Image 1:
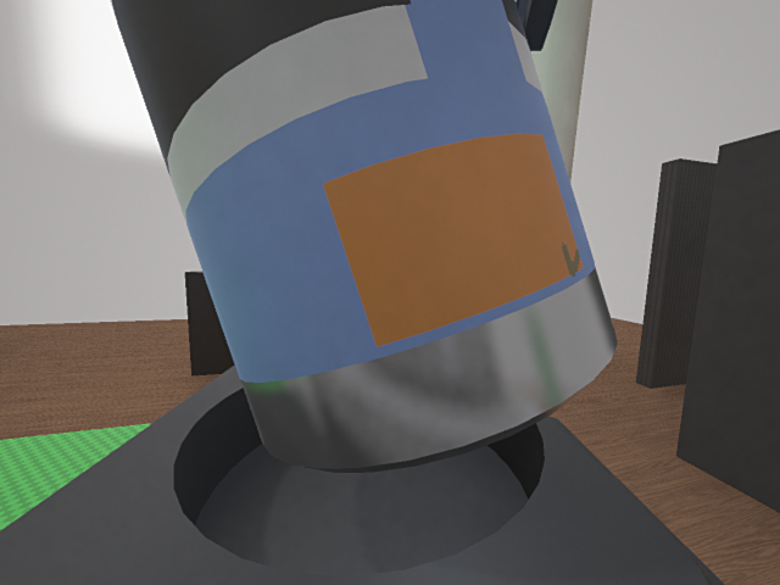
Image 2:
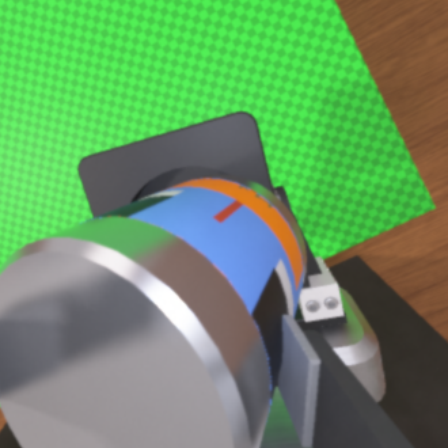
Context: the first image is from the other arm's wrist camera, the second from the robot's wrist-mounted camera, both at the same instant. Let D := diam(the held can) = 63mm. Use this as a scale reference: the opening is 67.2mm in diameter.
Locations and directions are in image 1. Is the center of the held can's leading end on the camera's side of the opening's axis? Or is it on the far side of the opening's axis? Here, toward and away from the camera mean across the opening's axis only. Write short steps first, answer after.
Image 1: leading end at (428, 369), opening at (367, 408)
Image 2: leading end at (224, 250), opening at (195, 242)
Let g be the gap along the axis, d the offset away from image 1's camera, and s the offset to the right in image 1
s ≈ 12.6 mm
In image 1 it looks 6.8 mm out along the axis: 0.88 g + 0.47 d - 0.05 s = 6.8
In image 2 it looks 0.0 mm out along the axis: 0.36 g - 0.83 d - 0.42 s = 0.0
Solving: g = 9.6 mm, d = -2.2 mm
=> camera's side
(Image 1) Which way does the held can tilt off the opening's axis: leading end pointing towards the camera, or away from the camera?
towards
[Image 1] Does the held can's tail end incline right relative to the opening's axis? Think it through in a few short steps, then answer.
Leading end at (428, 369)
50 mm back along its center line: (349, 128)
If it were straight, that would be at (430, 103)
The difference has a component of 81.2 px left
At about 5.31 px/mm, that's 81.2 / 5.31 = 15.3 mm
Its tail end leans asin(15.3 / 50) = 18° that way, so its leading end points right
=> no
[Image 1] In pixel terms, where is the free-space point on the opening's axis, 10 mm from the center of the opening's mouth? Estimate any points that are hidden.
(366, 363)
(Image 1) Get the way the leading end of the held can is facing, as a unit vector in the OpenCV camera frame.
[0.31, 0.95, 0.03]
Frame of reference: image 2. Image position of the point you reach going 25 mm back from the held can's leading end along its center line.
(200, 275)
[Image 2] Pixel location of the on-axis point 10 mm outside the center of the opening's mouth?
(193, 250)
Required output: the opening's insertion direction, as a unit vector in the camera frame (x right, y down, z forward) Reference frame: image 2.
[0.14, -0.20, 0.97]
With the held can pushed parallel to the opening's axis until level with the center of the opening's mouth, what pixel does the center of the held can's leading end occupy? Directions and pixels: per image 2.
(224, 241)
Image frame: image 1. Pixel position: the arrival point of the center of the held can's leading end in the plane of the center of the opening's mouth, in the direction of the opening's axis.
(427, 414)
